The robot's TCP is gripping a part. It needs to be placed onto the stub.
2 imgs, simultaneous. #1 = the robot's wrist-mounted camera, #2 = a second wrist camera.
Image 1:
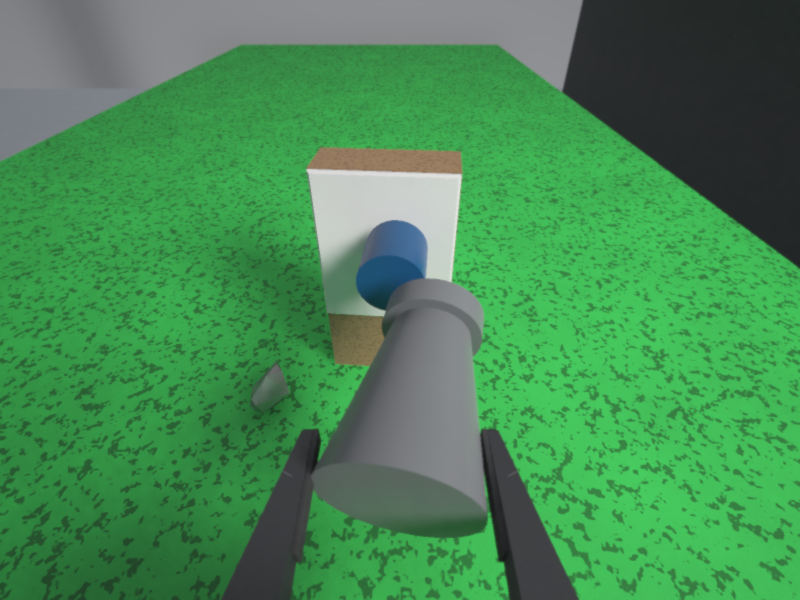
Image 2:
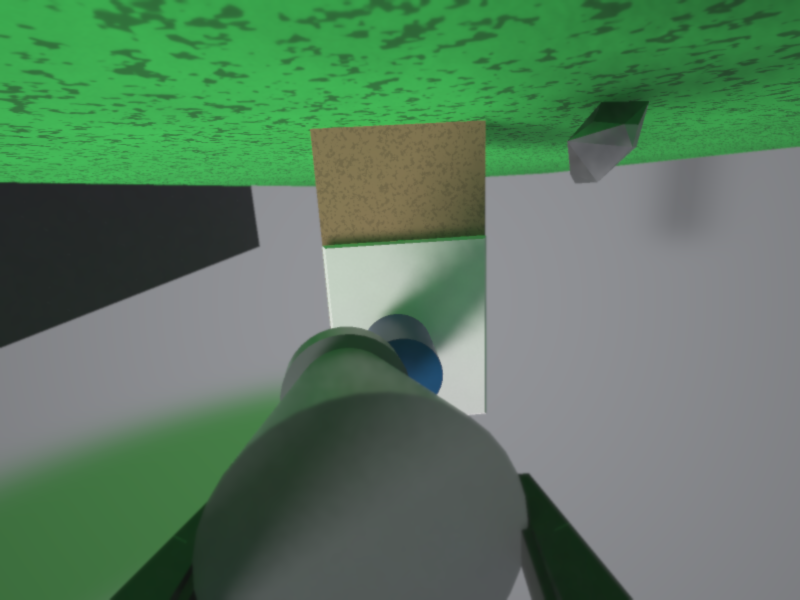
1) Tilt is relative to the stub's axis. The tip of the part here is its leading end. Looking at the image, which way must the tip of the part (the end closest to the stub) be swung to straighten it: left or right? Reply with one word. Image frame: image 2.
right
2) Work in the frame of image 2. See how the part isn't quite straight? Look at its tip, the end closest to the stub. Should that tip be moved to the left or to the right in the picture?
Right
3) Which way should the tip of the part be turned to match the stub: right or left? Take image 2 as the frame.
Right
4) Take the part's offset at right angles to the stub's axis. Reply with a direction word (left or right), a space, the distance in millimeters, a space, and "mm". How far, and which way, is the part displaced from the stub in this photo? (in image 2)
left 17 mm
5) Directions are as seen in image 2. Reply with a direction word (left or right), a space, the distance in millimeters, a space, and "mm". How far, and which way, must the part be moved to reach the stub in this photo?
right 17 mm
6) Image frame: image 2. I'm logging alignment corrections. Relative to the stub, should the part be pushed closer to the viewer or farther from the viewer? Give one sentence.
It should be pushed farther from the viewer.
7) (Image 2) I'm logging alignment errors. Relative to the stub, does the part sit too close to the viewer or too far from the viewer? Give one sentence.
It sits too close to the viewer.
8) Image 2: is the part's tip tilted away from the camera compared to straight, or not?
yes
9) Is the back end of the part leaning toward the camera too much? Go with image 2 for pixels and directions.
Yes
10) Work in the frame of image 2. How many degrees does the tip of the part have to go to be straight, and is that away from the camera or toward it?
7°, toward the camera
